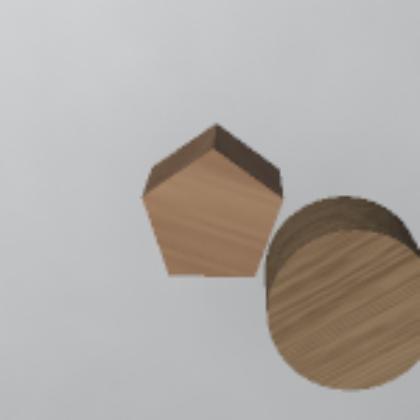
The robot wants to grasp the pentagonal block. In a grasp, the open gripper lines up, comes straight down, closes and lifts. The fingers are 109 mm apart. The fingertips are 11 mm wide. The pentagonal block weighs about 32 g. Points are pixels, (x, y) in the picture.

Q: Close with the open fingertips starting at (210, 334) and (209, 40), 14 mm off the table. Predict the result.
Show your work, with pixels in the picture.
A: Way in: clear.
The fingers overlap it by 24 mm from their tips.
Width at the pads: 44 mm
Once gripped, the pads press on it head-on.
Weight: about 32 g
Center of mass: (214, 203), 3 mm horizontally from the middle of where it's gripped
The pads can hold that.
Answer: It's held firmly, and lifts cleanly.
